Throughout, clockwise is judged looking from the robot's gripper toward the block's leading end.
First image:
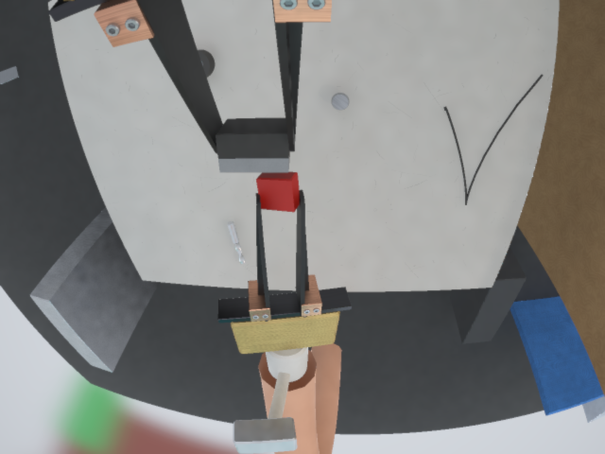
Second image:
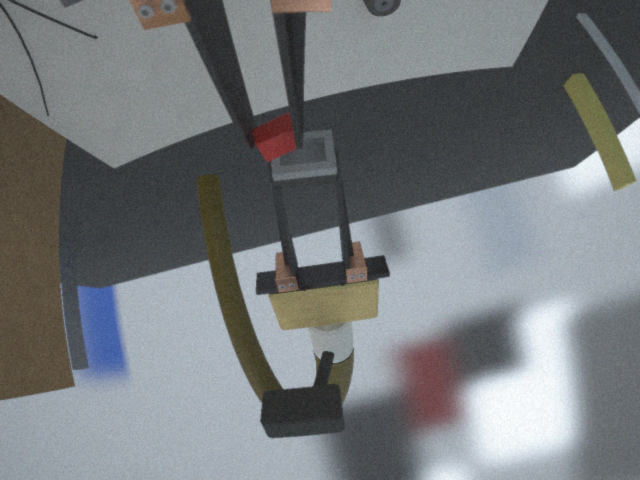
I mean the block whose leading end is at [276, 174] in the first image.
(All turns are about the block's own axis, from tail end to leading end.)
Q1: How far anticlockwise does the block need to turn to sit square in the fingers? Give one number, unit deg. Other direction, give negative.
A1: -26.2
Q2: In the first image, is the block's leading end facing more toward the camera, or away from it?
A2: Toward
